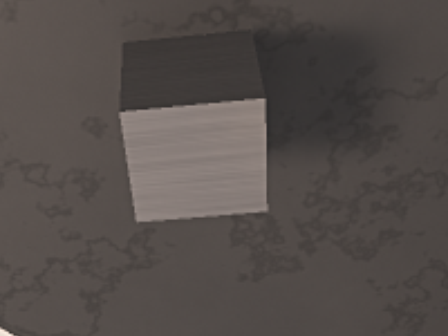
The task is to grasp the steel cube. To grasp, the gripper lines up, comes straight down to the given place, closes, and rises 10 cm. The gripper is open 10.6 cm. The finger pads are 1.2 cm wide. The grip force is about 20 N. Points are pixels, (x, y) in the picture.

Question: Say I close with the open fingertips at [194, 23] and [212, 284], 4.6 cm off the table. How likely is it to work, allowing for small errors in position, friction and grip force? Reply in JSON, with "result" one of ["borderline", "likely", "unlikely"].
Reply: {"result": "borderline"}
